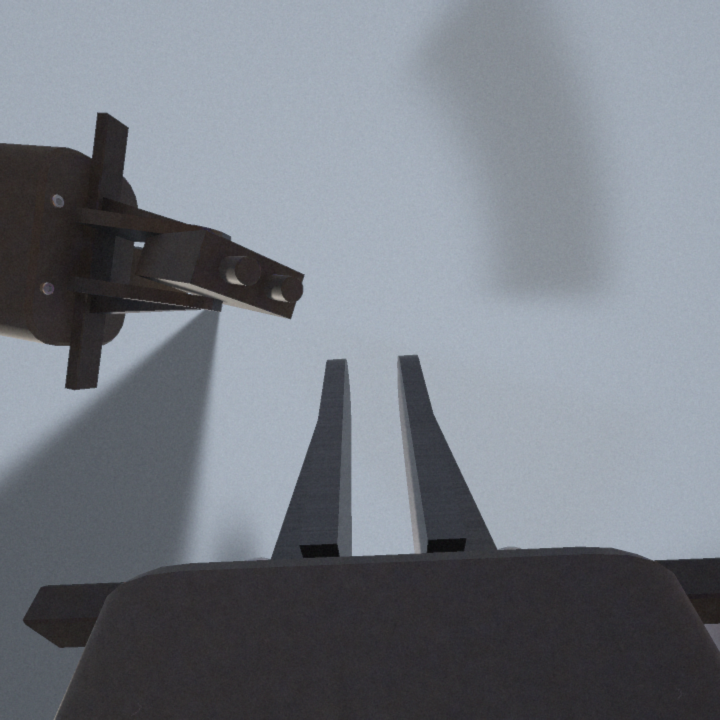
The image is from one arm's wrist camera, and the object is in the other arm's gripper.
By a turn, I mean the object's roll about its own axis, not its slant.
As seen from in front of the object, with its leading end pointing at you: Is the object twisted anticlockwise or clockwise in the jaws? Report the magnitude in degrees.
Clockwise, 8°

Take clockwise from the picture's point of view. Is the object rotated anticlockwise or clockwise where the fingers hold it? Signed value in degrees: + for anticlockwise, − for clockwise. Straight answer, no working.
-8

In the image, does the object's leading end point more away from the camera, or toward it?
Toward

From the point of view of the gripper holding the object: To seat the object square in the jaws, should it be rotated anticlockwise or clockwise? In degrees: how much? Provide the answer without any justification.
Clockwise, 8°
